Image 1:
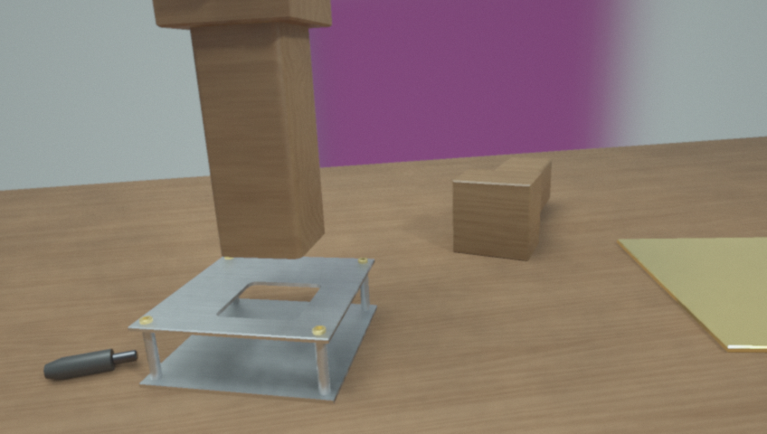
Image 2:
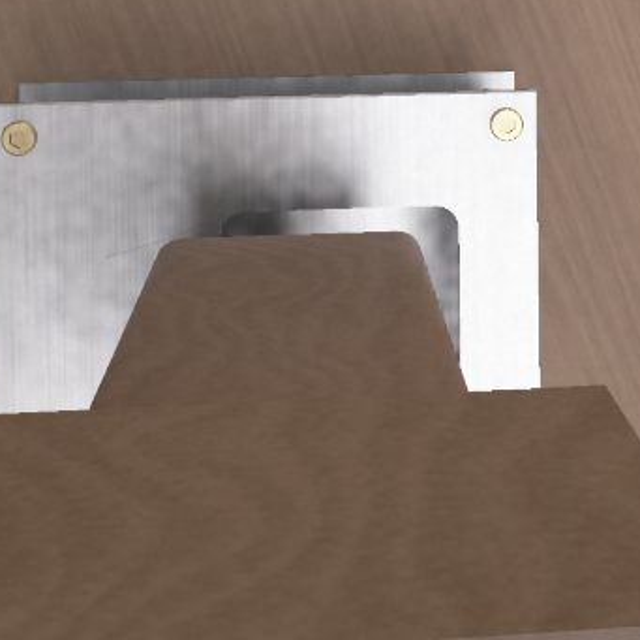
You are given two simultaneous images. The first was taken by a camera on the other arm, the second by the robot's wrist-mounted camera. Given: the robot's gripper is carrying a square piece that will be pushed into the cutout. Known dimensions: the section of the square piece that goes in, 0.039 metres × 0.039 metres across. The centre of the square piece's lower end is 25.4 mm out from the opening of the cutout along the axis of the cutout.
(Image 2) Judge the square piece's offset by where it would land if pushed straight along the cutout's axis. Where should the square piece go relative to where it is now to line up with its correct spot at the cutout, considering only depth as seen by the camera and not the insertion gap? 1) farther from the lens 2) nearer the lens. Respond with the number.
1
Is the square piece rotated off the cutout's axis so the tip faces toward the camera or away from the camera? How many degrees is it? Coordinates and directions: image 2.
0°
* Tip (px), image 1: (275, 243)
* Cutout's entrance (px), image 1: (271, 299)
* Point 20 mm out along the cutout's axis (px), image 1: (266, 260)
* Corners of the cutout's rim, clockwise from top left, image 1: (213, 316), (250, 281), (323, 284), (296, 320)
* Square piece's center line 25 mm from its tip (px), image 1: (270, 192)
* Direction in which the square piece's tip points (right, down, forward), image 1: [0.04, 0.96, 0.28]
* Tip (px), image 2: (291, 367)
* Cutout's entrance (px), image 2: (341, 328)
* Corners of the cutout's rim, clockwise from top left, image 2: (219, 212), (458, 204), (461, 441), (222, 454)
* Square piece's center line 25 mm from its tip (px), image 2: (288, 425)
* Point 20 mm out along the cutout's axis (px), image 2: (344, 365)
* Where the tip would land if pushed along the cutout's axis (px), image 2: (292, 320)
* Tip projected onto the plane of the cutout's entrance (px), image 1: (280, 292)
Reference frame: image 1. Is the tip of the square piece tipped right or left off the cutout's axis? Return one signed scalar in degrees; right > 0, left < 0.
0
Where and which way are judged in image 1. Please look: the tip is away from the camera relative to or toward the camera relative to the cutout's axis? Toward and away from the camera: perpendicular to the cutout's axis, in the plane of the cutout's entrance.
Away
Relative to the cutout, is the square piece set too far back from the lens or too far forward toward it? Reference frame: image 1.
Too far back from the lens, 6.6 mm.
